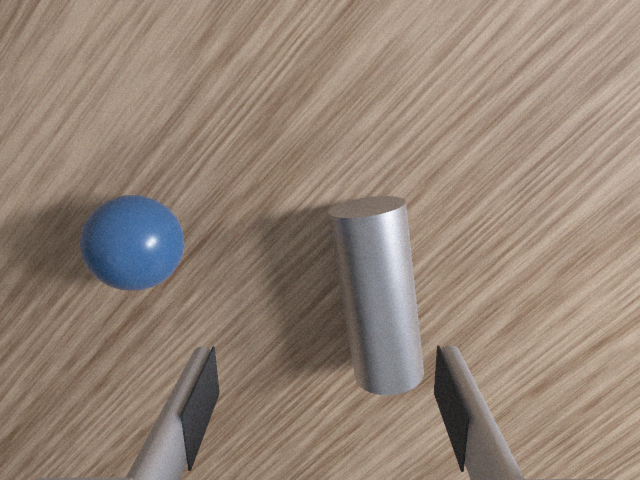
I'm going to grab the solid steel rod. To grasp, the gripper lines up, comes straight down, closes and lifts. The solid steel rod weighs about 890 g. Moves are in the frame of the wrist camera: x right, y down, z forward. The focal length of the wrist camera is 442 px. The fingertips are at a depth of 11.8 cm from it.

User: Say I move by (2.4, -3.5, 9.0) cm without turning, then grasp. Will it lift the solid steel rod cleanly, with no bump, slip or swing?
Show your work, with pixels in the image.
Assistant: Open fingertips: (311, 238) and (435, 237)
Their height above the table: 3.6 cm
Way in: clear.
The fingers overlap it by 0.3 cm from their tips.
They meet a corner or a slope.
That's too steep for friction to hold.
Answer: No.

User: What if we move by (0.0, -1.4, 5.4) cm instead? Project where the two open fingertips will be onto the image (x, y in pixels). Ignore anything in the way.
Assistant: (248, 294) and (398, 293)

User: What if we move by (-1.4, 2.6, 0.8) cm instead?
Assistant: (173, 453) and (376, 454)

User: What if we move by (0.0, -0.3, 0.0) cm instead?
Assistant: (217, 358) and (435, 358)

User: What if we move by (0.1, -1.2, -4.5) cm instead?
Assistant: (157, 380) and (511, 380)
